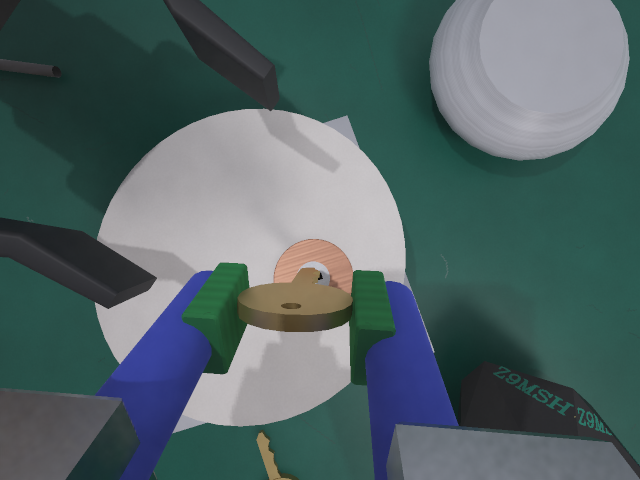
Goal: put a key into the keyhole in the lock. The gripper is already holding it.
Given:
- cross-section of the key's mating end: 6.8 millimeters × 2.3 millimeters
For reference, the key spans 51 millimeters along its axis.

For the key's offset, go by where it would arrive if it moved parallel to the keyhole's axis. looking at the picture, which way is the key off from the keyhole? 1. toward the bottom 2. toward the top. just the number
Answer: 2
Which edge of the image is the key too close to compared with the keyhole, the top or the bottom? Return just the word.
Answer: top
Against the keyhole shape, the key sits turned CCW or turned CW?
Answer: CW
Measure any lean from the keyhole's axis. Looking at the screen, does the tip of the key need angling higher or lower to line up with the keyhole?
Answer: Lower
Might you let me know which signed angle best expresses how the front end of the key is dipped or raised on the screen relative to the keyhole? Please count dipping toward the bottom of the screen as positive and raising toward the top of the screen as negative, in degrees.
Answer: -15.8°
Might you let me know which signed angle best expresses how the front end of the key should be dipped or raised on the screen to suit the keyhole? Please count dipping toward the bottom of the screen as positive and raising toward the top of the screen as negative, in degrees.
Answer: +15.8°
